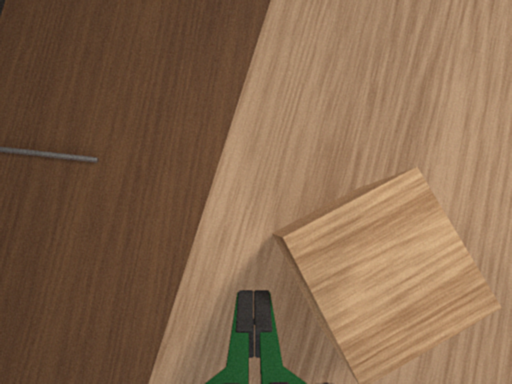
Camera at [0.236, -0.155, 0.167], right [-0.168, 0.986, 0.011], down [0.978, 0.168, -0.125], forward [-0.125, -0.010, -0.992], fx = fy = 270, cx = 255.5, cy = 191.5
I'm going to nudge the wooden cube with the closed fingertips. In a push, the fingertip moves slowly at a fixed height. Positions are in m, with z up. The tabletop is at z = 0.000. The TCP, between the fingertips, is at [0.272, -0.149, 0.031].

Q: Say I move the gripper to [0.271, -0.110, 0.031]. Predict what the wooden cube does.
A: It slides, and turns counterclockwise by about 20° (seen from above).
